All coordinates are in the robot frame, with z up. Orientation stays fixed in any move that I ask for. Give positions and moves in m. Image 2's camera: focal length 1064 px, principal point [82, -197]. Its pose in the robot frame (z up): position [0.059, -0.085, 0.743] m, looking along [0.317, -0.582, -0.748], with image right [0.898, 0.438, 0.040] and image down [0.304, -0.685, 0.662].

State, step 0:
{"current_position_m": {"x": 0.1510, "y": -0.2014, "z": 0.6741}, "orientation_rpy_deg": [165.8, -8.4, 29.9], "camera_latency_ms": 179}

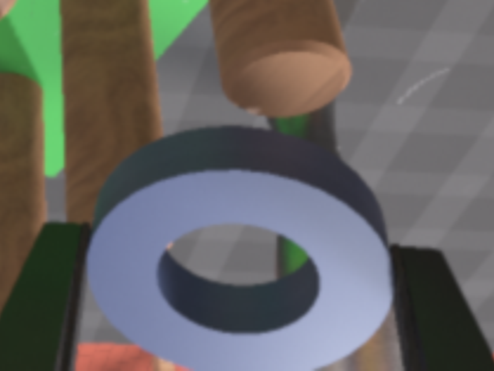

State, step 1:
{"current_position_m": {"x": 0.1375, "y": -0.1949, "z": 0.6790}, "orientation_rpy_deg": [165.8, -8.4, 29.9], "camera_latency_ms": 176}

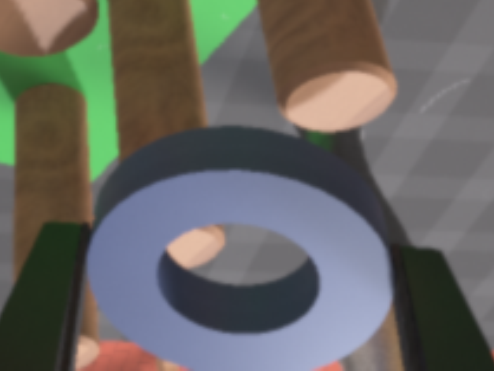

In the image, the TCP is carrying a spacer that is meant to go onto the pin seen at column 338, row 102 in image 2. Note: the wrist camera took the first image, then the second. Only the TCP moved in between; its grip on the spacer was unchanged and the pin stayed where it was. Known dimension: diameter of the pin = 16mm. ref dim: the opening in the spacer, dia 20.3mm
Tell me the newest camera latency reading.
176 ms
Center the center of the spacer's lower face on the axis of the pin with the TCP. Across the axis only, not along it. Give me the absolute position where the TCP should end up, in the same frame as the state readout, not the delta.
{"x": 0.1464, "y": -0.1799, "z": 0.6790}
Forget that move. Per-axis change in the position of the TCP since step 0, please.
{"x": -0.0135, "y": 0.0065, "z": 0.0049}
